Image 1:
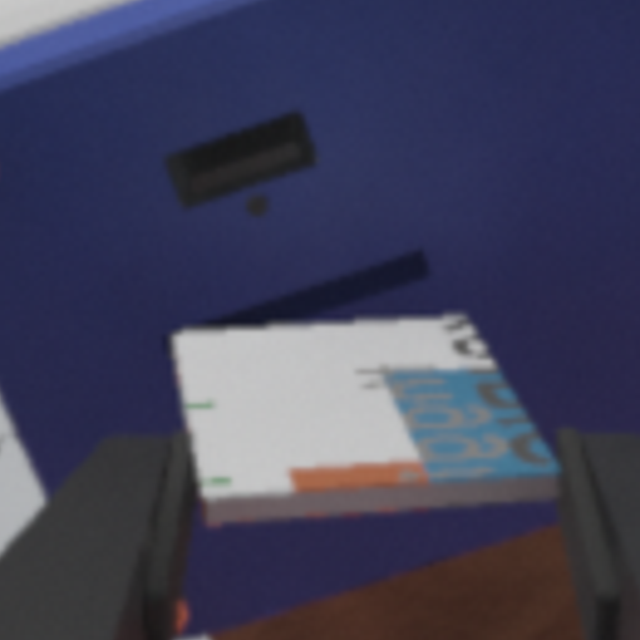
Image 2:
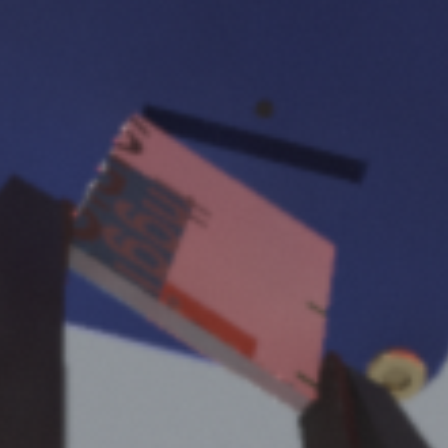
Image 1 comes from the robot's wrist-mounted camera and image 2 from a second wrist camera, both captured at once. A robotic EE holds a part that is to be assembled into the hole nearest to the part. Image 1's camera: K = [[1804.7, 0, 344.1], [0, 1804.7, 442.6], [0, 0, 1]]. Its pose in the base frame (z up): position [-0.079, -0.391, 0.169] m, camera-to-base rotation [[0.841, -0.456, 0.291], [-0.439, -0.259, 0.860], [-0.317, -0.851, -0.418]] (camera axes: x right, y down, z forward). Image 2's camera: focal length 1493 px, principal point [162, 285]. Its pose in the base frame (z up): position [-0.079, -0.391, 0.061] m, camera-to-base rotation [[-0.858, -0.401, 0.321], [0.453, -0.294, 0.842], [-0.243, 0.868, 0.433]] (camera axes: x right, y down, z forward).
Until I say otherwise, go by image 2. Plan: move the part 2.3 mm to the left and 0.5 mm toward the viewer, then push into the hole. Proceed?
No. That move goes the wrong way. Swing the part's back end 5° to the right, pivoting on its leading end. Roll it 18° anticlockwise, as seen from its back end. Shift the part 2.3 mm to the right and 0.5 mm toward the viewer. Then slide it straight in.
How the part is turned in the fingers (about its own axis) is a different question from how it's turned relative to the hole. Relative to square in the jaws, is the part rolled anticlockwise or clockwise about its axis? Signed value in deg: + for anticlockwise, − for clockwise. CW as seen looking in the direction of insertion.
0
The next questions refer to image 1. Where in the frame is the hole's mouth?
[295, 306]
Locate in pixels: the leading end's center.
[320, 336]
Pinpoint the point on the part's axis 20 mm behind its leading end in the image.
[357, 429]
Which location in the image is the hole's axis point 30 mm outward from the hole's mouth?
[310, 451]
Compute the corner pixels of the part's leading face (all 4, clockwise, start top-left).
[174, 333], [463, 316], [463, 340], [175, 357]
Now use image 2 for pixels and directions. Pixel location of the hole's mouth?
[253, 144]
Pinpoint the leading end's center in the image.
[229, 188]
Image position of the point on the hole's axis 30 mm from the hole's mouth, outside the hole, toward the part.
[250, 262]
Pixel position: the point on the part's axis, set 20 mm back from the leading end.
[203, 268]
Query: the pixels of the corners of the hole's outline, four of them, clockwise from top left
[144, 103], [369, 162], [361, 184], [138, 126]
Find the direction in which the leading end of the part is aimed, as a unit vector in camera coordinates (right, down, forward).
[0.15, -0.41, 0.90]
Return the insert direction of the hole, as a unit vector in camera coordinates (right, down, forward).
[0.07, -0.43, 0.90]
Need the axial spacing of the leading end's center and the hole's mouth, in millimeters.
11.4
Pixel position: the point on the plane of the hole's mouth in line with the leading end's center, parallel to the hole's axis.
[232, 148]
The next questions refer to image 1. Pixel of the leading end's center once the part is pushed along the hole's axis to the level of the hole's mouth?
[314, 289]
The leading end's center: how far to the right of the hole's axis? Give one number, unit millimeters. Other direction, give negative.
1.8
